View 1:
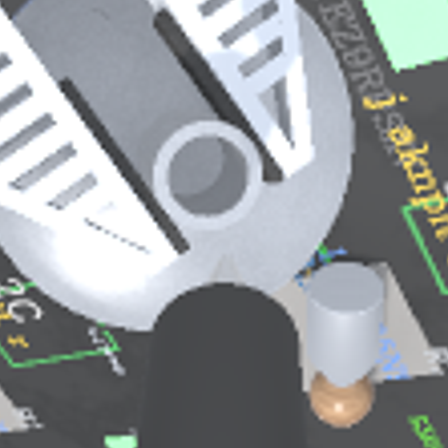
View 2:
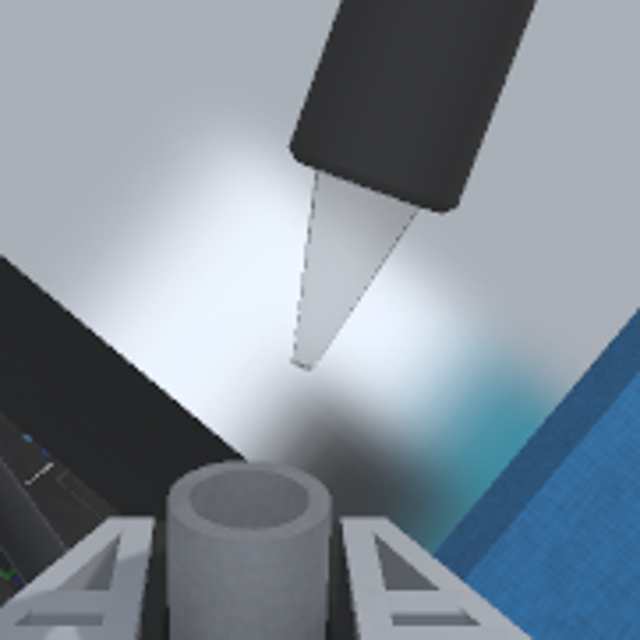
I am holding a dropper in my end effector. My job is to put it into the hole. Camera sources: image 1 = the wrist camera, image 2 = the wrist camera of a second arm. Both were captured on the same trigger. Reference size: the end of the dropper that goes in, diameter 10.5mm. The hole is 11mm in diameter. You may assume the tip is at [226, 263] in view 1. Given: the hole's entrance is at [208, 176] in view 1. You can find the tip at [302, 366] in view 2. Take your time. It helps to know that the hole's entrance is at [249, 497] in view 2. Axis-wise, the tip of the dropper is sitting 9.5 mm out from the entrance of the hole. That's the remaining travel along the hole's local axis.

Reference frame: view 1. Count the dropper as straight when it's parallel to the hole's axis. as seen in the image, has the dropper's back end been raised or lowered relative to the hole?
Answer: it's been lowered.
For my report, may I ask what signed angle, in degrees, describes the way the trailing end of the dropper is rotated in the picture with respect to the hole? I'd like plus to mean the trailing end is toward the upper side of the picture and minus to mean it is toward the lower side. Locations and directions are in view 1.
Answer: -16°
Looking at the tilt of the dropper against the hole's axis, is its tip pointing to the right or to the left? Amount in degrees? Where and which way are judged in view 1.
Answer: 11° right
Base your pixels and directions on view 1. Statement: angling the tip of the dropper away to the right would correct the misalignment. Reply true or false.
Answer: false
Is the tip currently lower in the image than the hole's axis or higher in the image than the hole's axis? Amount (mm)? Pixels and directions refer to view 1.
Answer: 10 mm lower
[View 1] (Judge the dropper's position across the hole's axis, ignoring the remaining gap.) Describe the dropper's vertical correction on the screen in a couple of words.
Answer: Move it up
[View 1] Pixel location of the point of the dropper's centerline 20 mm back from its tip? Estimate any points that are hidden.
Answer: [224, 352]
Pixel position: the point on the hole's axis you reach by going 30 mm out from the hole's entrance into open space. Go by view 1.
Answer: [256, 215]
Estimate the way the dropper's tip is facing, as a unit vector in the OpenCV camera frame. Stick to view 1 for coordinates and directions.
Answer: [0.00, -0.39, 0.92]
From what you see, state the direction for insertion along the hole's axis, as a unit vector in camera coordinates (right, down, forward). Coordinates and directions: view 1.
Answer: [-0.21, -0.11, 0.97]
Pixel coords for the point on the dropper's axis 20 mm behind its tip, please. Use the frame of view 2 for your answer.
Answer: [374, 170]
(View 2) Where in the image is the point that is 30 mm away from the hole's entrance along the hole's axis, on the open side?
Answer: [254, 172]
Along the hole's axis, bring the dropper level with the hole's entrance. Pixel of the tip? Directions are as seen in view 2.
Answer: [299, 456]
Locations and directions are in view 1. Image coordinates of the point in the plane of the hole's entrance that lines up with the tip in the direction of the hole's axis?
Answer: [213, 247]
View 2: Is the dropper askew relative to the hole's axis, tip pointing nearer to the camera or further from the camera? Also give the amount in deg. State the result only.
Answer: 8° nearer
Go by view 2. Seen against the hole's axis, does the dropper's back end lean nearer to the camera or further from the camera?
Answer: Further
